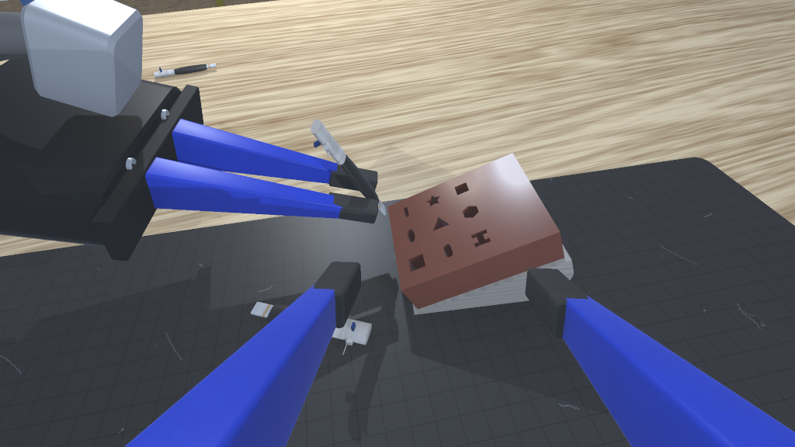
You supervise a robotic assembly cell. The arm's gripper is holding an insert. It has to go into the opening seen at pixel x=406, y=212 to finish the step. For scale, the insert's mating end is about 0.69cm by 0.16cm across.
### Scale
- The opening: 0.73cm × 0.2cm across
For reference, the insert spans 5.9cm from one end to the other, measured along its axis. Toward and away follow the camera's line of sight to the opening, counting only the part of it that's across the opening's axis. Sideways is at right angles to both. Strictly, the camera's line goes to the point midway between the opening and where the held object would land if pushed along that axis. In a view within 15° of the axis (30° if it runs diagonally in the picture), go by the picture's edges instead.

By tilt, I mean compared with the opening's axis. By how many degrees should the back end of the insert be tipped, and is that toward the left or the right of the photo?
3°, toward the right.
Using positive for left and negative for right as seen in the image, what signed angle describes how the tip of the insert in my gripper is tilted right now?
-3°
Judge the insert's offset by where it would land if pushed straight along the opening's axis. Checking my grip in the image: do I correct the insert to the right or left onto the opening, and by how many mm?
Right, 9.2 mm
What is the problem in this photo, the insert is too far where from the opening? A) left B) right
A
